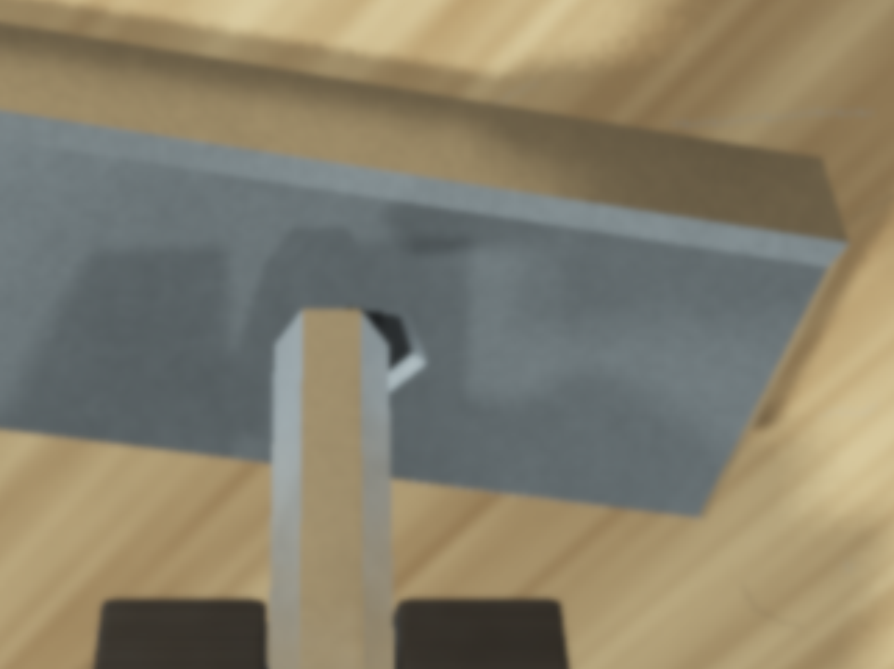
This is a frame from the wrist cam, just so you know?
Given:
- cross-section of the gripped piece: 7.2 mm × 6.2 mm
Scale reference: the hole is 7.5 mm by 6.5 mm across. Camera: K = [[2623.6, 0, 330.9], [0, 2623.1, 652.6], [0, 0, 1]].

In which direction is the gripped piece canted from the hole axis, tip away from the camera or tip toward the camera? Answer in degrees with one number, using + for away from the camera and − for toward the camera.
-1.5
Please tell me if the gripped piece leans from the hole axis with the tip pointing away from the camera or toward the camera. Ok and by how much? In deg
1.5° toward
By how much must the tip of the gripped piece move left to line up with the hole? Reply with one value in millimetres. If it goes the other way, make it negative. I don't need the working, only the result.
-2
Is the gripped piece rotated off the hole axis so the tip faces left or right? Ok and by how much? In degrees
4.9° right
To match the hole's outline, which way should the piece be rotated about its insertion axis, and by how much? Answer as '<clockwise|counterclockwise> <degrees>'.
clockwise 14.9
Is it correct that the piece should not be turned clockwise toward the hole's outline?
No
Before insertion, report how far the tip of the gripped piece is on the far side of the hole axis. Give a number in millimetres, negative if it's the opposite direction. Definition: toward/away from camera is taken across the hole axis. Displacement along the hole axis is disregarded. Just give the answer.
-12
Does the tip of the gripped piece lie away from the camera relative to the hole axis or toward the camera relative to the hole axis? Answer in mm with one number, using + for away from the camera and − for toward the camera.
-12
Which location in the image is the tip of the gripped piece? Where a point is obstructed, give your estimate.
(331,340)
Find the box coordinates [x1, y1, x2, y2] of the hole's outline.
[311, 316, 412, 390]
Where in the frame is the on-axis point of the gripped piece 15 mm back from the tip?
(331,518)
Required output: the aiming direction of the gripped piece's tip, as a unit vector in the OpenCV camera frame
[0.00, -0.78, 0.62]
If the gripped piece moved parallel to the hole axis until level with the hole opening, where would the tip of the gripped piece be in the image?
(317,229)
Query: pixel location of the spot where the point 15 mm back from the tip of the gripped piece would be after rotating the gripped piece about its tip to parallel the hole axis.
(352,511)
